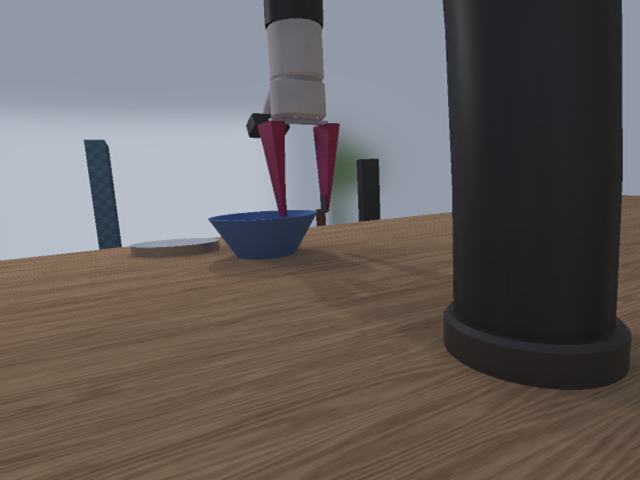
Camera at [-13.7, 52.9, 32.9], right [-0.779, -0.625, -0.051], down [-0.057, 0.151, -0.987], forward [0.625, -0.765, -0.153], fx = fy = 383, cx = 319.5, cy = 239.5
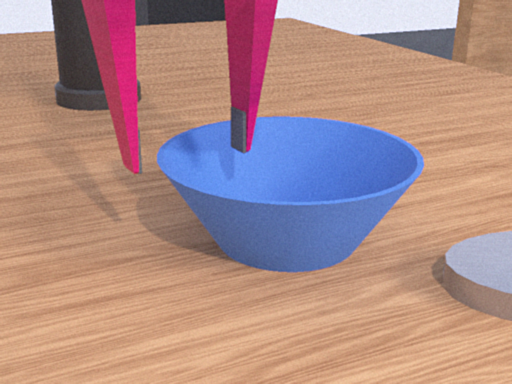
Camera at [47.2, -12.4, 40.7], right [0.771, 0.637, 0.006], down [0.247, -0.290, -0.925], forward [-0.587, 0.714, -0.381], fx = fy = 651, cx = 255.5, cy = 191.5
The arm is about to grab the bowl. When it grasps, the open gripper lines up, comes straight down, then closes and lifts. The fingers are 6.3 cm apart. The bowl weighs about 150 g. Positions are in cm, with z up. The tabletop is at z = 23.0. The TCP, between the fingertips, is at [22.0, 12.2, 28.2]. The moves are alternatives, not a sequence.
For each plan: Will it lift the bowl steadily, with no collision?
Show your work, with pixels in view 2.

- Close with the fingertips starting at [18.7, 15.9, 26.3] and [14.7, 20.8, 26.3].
Open fingertips: [194, 161] and [202, 133]
Their height above the table: 3.3 cm
Way in: a finger hits the bowl at [190, 130].
Answer: No.

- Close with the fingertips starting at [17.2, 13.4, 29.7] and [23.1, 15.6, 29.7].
Open fingertips: [146, 115] and [241, 125]
Their height above the table: 6.7 cm
Way in: clear.
Between the pads: nothing. They close 1.2 cm short of it.
Answer: No.
